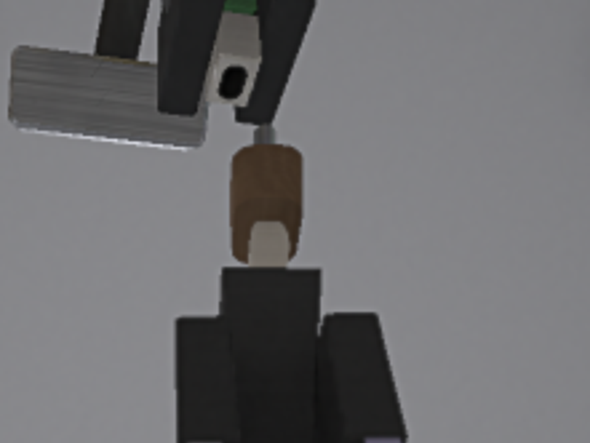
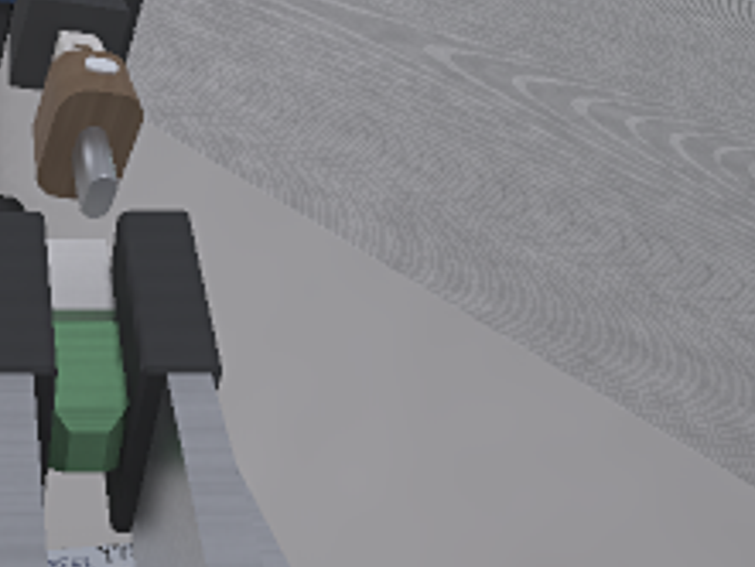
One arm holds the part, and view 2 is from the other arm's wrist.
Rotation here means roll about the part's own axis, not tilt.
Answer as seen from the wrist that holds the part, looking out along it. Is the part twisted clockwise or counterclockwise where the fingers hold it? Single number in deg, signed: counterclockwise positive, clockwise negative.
0
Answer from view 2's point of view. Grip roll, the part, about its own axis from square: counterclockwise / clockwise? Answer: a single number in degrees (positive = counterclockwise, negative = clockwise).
0
